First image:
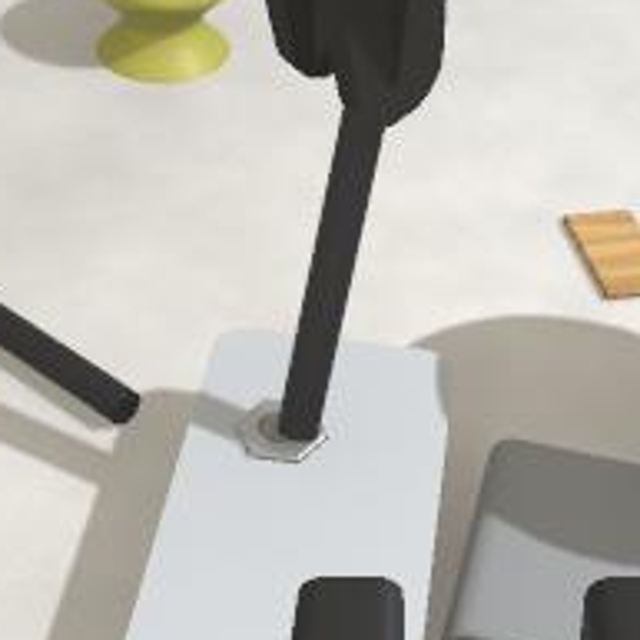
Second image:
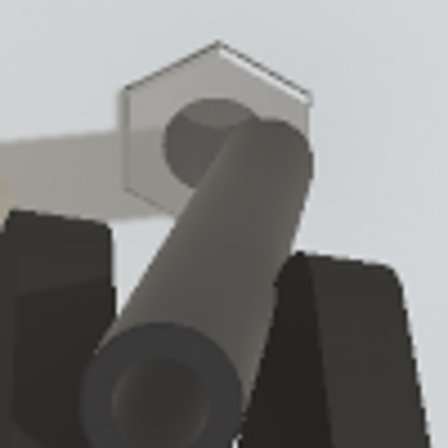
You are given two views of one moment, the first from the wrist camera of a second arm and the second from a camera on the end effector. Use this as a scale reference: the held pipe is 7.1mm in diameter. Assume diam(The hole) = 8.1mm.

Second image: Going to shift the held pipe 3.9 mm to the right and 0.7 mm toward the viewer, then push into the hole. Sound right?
Not yet. That move goes the wrong way. Tilt the held pipe's back end 3.4° to the right and 19.3° away from the viewer, pivoting on its tip. Shift the held pipe 3.9 mm to the left and 0.7 mm toward the viewer. Then slide it straight in.
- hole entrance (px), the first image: [281, 427]
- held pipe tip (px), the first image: [297, 431]
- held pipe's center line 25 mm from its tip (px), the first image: [326, 294]
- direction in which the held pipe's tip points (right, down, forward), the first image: [-0.21, 0.91, 0.35]
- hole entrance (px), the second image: [215, 145]
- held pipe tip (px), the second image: [266, 165]
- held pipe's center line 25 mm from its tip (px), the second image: [247, 209]
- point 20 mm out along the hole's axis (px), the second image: [211, 272]
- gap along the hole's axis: 1.7 mm
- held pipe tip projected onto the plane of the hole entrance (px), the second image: [266, 154]
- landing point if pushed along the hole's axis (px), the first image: [296, 439]

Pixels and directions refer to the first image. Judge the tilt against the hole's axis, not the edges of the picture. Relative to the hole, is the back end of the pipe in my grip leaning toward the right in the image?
Yes

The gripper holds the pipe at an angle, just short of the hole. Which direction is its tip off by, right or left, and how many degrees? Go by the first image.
Left, 8.4 degrees
